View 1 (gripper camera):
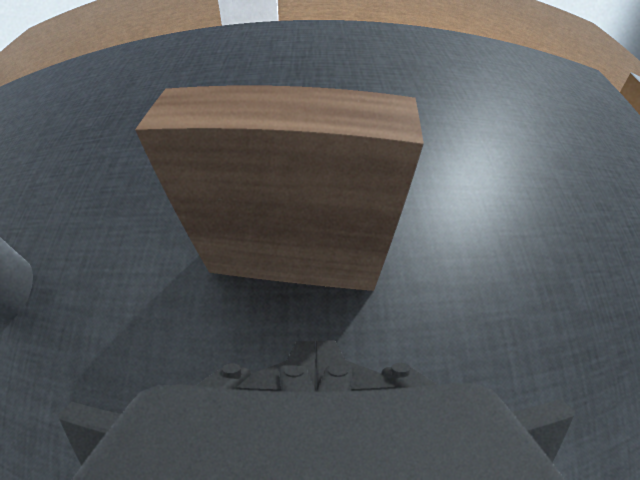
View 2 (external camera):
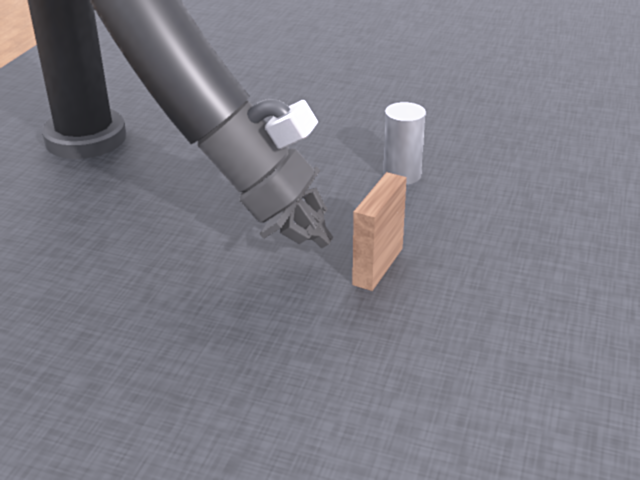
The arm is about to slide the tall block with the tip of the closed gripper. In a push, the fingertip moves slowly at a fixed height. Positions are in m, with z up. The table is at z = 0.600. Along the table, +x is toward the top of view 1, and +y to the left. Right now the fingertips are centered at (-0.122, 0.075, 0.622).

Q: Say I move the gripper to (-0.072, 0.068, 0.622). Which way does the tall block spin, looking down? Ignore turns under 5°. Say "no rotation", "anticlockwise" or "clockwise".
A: anticlockwise

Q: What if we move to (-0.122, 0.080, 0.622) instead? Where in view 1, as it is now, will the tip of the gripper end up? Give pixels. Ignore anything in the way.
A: (301, 354)

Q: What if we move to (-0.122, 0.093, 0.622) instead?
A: (258, 353)

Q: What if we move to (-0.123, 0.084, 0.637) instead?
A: (281, 346)
